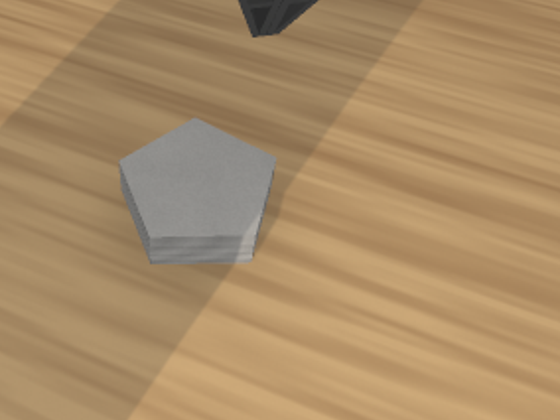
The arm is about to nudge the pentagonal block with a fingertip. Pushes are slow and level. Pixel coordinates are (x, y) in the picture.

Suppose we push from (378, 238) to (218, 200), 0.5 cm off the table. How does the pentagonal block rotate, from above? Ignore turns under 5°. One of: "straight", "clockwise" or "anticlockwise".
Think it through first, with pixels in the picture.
In the picture, it goes mostly left.
The center of mass is at (198, 193).
The push's line passes through the center of mass.
Pushing left, through the center of mass, slides it with almost no turn.
Answer: straight
